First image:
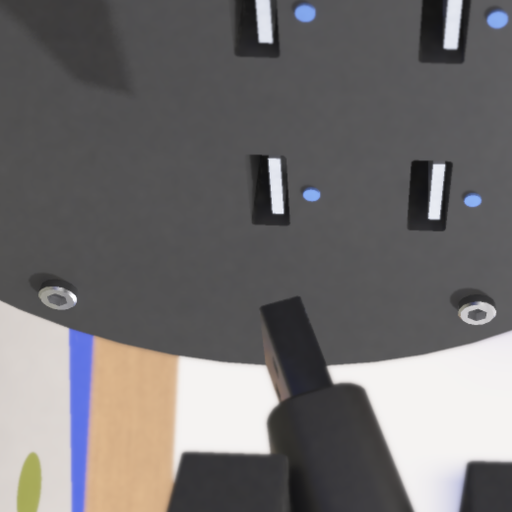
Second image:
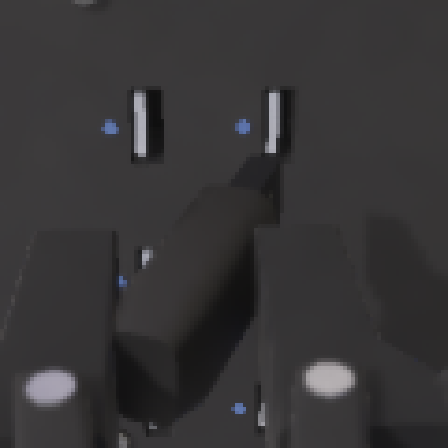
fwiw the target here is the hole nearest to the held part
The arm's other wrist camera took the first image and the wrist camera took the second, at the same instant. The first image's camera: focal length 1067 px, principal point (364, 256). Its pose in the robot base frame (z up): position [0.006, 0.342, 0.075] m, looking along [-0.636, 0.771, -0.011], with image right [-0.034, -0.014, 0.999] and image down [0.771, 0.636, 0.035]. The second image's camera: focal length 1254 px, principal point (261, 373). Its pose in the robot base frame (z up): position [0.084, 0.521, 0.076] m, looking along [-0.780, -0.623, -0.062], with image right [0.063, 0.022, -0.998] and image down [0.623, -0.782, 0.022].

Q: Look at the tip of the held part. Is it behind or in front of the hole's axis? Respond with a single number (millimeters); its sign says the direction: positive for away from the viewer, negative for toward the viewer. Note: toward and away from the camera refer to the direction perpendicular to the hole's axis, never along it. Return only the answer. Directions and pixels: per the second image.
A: -0.7

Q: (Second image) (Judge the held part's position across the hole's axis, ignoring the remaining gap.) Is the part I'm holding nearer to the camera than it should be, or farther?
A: It's nearer than it should be.

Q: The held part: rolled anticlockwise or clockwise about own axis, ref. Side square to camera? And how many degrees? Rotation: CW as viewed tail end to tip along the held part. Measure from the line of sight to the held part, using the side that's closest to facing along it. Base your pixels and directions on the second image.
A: Anticlockwise, 29 degrees
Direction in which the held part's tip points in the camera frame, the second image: [0.30, -0.56, 0.77]
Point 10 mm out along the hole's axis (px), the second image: (284, 159)
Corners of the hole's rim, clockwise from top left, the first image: (244, 154), (286, 155), (290, 226), (251, 224)
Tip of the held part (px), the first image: (282, 331)
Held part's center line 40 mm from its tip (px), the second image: (154, 363)
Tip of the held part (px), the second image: (265, 196)
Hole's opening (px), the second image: (279, 126)
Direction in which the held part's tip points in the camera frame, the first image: [-0.33, -0.75, 0.57]
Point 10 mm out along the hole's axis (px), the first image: (260, 255)
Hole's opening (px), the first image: (268, 191)

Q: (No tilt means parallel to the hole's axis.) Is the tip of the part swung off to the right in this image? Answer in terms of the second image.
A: Yes.
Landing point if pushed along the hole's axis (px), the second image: (256, 125)

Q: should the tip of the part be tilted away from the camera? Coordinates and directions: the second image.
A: no

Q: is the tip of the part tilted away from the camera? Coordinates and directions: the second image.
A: yes
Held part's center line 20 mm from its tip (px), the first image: (341, 494)
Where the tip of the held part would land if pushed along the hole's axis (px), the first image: (296, 193)
